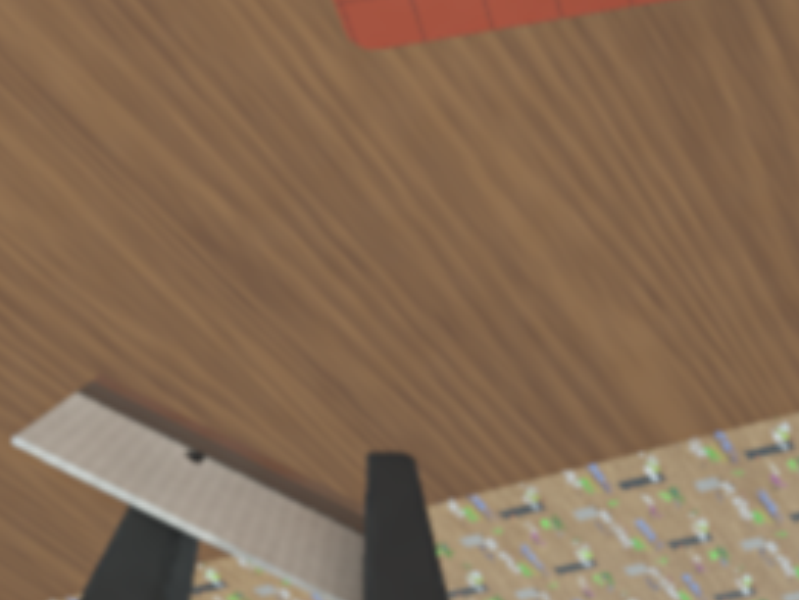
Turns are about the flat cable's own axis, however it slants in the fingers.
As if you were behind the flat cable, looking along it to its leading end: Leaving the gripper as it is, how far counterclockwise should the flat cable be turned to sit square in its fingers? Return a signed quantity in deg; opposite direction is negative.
26
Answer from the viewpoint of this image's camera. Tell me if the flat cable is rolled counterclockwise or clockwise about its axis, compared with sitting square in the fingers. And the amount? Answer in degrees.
clockwise, 26 deg
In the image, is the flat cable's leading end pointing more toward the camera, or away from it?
away
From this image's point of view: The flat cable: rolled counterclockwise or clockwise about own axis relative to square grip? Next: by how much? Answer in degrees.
clockwise, 26 deg
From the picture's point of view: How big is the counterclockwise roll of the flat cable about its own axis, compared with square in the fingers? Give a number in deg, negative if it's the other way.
-26
